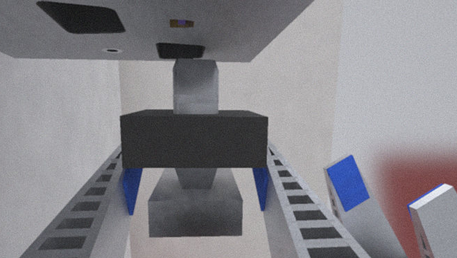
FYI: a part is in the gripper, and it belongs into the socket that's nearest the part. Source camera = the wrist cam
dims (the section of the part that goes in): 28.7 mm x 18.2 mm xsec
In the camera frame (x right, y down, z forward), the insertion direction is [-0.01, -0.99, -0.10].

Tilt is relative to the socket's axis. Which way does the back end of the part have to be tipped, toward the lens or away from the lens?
Toward the lens
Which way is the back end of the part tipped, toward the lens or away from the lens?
Away from the lens
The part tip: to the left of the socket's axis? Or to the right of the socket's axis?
Right
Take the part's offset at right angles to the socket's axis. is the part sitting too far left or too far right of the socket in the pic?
too far right
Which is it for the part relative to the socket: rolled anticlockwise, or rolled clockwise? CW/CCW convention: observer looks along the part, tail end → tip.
Anticlockwise
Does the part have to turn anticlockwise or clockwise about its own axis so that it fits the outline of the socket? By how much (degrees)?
Clockwise, 4°
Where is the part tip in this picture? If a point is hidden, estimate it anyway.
(196, 61)
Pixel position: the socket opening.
(180, 52)
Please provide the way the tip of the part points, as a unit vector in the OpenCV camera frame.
[0.01, -0.98, -0.20]
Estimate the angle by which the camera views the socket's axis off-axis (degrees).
77°
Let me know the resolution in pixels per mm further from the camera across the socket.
0.5
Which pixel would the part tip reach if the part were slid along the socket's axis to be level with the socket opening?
(196, 51)
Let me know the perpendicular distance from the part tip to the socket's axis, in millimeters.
7 mm
